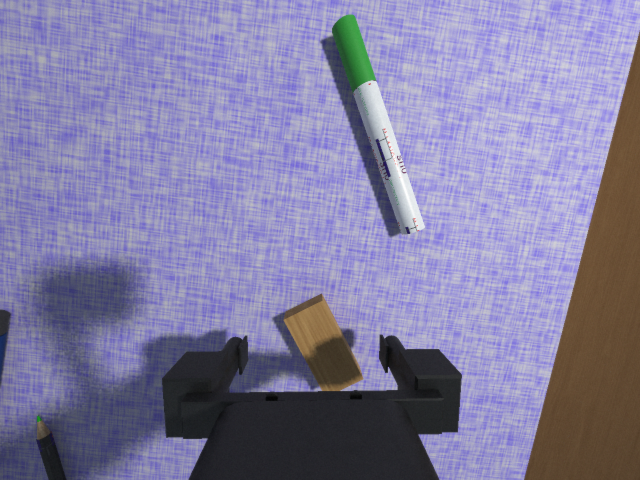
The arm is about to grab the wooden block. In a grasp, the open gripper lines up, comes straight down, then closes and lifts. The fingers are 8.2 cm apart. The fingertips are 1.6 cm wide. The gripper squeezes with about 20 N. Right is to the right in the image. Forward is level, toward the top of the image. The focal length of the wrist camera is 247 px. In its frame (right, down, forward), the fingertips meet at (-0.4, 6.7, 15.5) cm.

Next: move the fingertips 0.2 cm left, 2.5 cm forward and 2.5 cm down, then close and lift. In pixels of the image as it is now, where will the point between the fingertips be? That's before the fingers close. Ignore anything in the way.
(310, 295)

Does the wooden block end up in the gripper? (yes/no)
no
